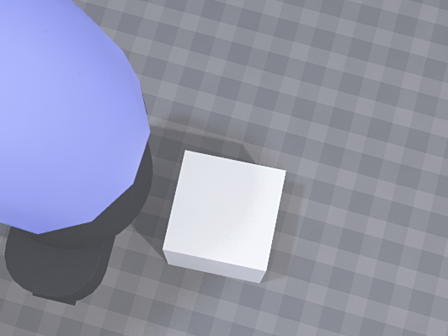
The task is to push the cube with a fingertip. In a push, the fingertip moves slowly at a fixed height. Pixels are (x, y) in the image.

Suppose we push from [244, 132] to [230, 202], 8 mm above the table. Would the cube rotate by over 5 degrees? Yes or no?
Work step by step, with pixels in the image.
In the image, it goes mostly down.
The center of mass is at [224, 219]. Projected to the push's height, it's at [223, 226].
The push's line passes through the center of mass.
Pushing down, through the center of mass, slides it with almost no turn.
Answer: No
